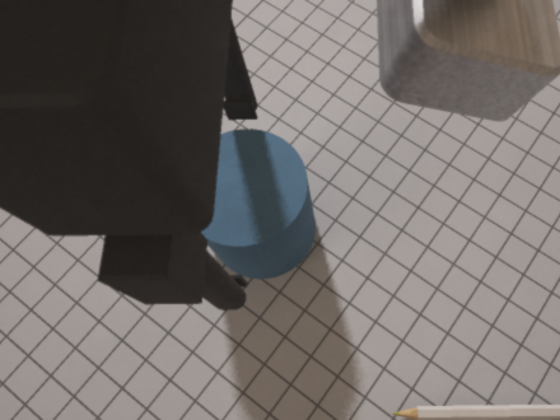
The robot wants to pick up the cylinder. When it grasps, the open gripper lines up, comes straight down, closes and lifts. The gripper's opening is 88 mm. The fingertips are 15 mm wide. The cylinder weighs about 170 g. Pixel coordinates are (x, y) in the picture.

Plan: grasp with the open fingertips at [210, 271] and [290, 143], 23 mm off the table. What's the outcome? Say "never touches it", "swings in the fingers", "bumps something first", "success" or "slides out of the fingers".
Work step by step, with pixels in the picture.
Way in: clear.
The fingers overlap it by 39 mm from their tips.
Width at the pads: 62 mm
Once gripped, the pads press on it head-on.
Weight: about 170 g
Center of mass: [254, 209], 6 mm horizontally from the middle of where it's gripped
The pads can hold that.
Answer: success
